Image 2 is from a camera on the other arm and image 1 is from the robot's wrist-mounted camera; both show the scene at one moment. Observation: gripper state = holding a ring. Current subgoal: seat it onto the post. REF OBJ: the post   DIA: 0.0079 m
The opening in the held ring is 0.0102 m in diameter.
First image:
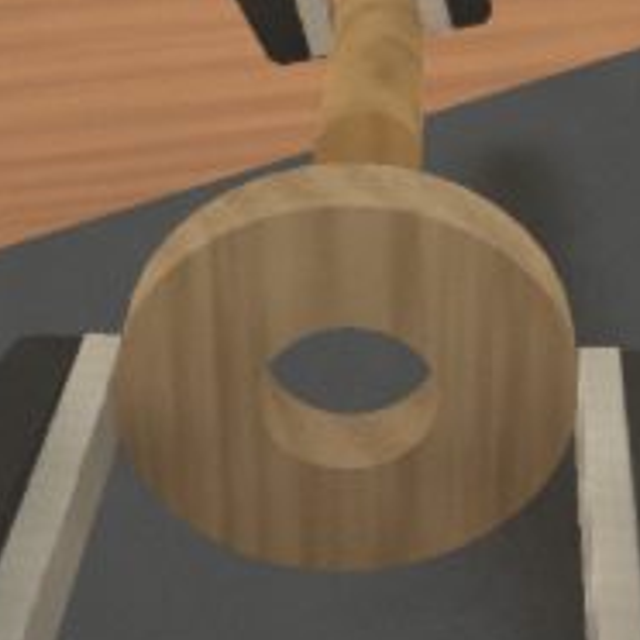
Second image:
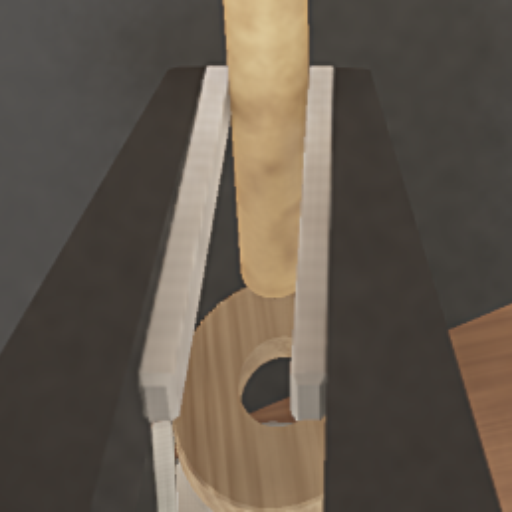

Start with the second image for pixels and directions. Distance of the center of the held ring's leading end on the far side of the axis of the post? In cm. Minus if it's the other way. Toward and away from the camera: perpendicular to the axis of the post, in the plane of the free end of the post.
0.07
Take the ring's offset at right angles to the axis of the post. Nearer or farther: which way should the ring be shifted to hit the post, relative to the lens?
Nearer
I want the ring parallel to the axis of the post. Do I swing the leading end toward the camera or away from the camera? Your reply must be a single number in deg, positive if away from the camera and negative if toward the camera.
3.4
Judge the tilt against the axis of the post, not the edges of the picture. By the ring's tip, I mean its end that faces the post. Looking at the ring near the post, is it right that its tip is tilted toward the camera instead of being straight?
Yes
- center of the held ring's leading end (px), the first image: x=351, y=347
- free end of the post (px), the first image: x=367, y=158
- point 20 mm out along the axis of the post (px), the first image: x=352, y=330
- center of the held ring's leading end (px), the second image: x=280, y=379
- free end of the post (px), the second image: x=276, y=264
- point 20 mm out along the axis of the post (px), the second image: x=281, y=381
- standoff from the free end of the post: 2.07 cm
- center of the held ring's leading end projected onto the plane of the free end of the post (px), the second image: x=275, y=259
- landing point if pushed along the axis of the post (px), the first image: x=367, y=166
